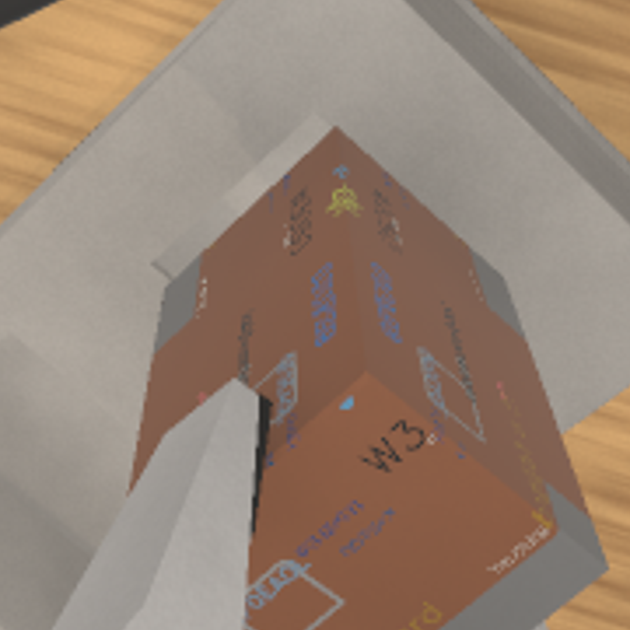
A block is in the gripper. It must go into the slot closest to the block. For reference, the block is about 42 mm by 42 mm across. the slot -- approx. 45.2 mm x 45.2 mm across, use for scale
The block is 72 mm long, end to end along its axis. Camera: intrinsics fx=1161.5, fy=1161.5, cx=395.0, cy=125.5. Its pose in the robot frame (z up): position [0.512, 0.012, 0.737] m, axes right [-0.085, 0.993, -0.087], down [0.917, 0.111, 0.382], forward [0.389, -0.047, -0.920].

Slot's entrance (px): (318, 271)
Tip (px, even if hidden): (336, 281)
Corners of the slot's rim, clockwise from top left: (150, 263), (314, 111), (491, 279), (322, 413)
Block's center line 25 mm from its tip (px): (343, 361)
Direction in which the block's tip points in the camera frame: [-0.09, -0.38, 0.92]
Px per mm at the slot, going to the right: 5.4
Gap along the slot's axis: 11.0 mm
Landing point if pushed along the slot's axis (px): (344, 250)
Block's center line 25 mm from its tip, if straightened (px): (314, 362)
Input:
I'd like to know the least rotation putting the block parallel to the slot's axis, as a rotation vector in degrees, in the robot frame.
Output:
[10, 1, 0]
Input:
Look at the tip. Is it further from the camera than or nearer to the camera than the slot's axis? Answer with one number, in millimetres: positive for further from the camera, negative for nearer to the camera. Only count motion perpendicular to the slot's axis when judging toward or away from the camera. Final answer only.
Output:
-5.6
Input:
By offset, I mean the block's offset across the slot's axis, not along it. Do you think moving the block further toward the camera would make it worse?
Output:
Yes
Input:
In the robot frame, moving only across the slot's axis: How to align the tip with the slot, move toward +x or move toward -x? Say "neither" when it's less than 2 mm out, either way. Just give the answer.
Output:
+x
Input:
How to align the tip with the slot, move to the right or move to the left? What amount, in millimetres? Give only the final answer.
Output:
Left, 3.5 mm
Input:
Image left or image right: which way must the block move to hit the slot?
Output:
Image left
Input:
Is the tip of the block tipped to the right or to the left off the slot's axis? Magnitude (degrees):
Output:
Left, 10°
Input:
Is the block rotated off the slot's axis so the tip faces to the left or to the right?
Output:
Left
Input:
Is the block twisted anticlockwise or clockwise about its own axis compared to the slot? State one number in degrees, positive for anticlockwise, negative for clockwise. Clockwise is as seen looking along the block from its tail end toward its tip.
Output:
-1
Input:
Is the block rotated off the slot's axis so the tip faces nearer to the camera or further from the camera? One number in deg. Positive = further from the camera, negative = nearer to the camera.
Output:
3
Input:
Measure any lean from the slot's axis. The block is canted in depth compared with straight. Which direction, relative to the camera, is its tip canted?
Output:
Away from the camera
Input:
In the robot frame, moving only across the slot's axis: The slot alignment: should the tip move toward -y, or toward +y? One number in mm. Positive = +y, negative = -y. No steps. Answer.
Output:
-4.4
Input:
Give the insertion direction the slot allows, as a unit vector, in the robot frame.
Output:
[0.00, 0.00, -1.00]
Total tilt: 10°
